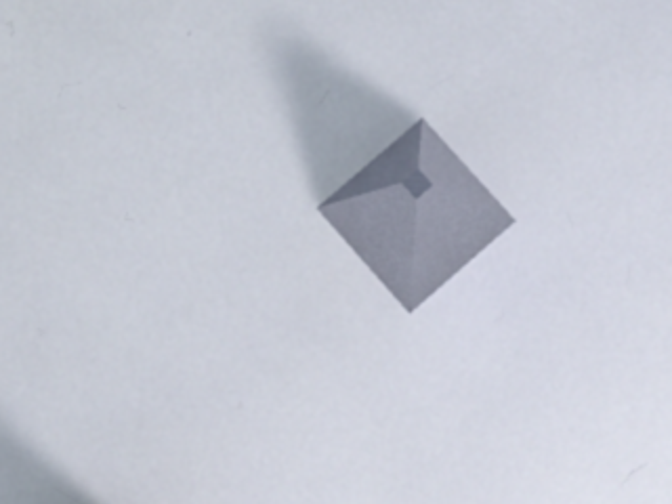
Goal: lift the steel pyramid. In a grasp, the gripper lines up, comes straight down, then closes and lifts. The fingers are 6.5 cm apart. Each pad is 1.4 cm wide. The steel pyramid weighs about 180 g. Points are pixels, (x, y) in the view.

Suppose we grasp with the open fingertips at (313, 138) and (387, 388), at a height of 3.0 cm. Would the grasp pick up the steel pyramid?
No.
